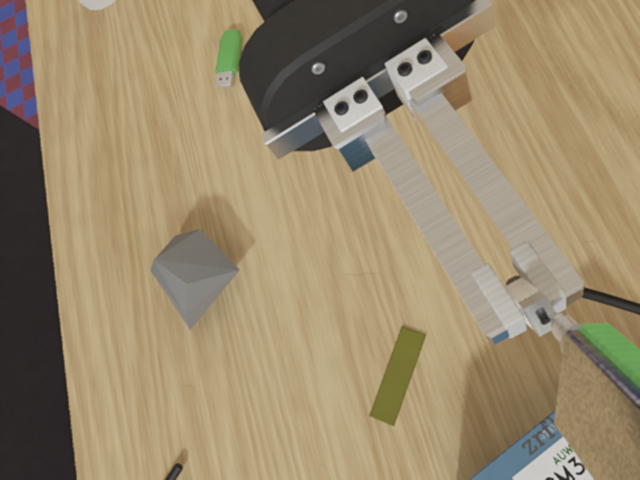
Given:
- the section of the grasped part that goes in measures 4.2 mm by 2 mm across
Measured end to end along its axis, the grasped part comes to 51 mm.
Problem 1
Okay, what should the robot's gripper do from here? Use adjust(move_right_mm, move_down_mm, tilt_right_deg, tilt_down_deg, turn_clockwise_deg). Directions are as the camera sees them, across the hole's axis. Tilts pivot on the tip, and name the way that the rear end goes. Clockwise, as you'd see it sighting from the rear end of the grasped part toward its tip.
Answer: adjust(-1.4, 0.8, -5, -8, -7)
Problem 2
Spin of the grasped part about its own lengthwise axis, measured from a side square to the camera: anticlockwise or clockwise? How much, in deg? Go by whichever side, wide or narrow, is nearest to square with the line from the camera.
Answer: Clockwise, 21.8°
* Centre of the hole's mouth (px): x=543, y=316
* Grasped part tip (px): x=554, y=319
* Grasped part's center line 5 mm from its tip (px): x=563, y=327
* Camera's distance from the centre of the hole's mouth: 17.4 cm
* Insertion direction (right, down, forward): [0.05, -0.16, 0.99]
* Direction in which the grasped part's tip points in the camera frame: [-0.04, -0.29, 0.96]
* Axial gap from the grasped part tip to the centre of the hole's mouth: 0.50 cm
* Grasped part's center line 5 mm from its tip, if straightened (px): x=561, y=324
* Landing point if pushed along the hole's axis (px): x=548, y=313
